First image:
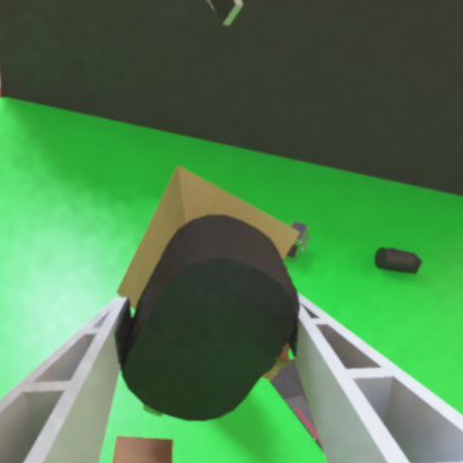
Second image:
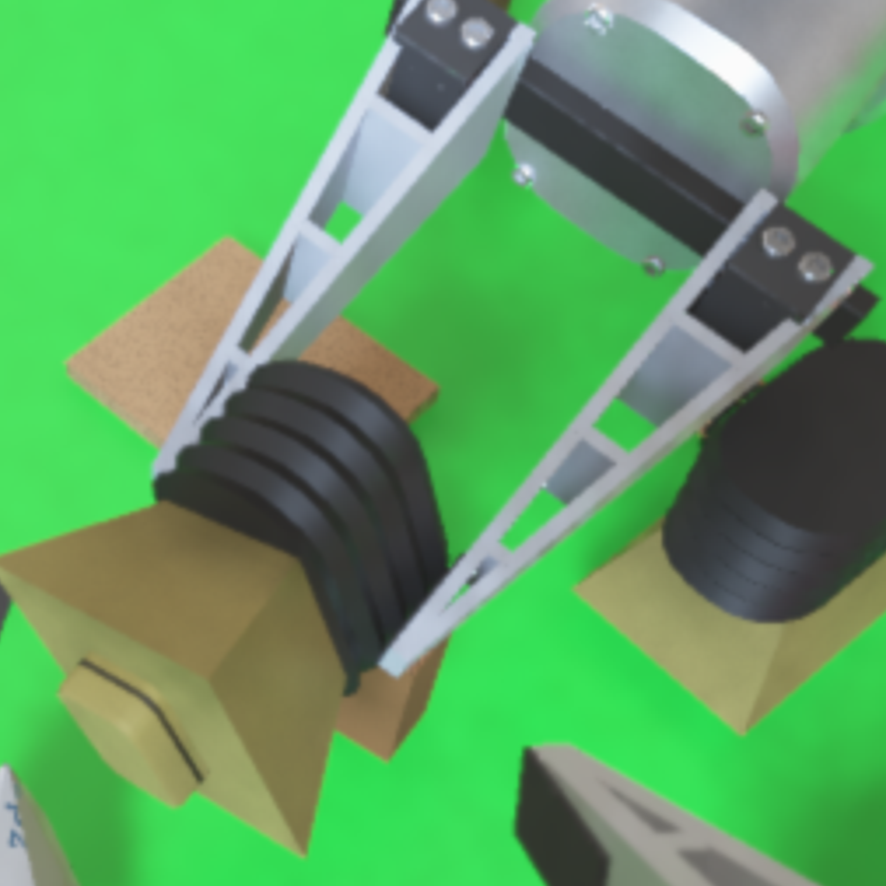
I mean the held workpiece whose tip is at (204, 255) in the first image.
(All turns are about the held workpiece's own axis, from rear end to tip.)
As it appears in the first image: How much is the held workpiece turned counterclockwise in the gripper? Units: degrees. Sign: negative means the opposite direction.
-30

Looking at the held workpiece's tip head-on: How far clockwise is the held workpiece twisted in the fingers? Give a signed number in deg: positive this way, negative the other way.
-30
